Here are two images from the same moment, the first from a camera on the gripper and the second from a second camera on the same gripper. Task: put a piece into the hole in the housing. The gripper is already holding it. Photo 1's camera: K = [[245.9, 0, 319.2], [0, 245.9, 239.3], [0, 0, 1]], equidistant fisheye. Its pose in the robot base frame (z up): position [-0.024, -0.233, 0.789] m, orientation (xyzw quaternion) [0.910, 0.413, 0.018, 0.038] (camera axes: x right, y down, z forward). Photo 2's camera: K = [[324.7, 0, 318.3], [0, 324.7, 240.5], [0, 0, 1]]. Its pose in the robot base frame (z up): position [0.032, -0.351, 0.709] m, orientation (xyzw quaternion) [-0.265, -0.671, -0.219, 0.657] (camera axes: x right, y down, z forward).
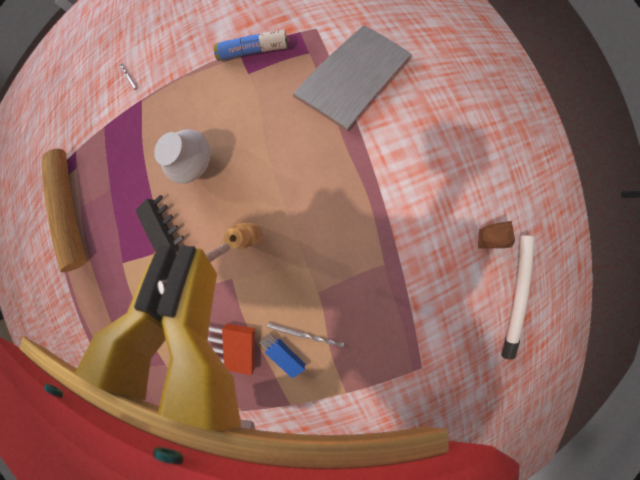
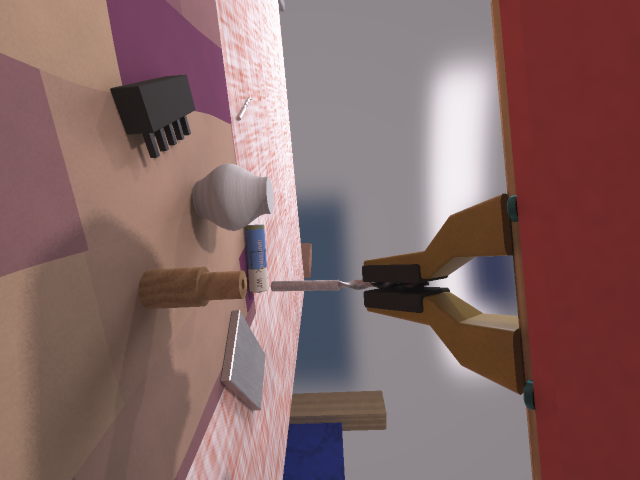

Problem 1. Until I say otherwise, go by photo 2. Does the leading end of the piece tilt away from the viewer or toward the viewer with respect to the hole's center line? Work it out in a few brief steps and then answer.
If it were straight, the piece would be seen about 79° from end-on
It's seen about 74° from end-on
Its back end leans 79 - 74 = 5° toward the viewer, so its leading end points away from the viewer
Final answer: Away
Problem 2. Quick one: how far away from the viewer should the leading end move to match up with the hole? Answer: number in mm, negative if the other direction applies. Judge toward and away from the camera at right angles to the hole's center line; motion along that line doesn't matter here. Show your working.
Photo 2: leading end at (271, 286), hole at (243, 284)
Photo 1: leading end at (226, 247), hole at (232, 238)
Let g be the gap along the axis, d the offset away from photo 2's camera, and s the offset downward in photo 2
s ≈ 1.1 mm
In photo 2 it looks 9.4 mm out along the axis: 0.96 g + 0.27 d = 9.4
In photo 1 it looks 3.1 mm across the axis (down is positive): -0.95 d + 0.31 s = 3.1
Solving: g = 10.6 mm, d = -2.9 mm
Final answer: 2.9
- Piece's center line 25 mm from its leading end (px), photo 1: (202, 261)
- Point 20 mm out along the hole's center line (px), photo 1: (216, 242)
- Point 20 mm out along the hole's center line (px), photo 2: (300, 281)
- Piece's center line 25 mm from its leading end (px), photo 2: (346, 284)
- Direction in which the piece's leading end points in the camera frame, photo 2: [-0.99, 0.04, 0.13]
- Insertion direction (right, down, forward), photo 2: [-1.00, 0.05, 0.04]
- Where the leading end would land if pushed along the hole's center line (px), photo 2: (240, 287)
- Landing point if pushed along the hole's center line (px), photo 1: (234, 244)
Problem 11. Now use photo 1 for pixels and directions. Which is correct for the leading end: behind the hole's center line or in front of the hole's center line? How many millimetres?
0.0 mm
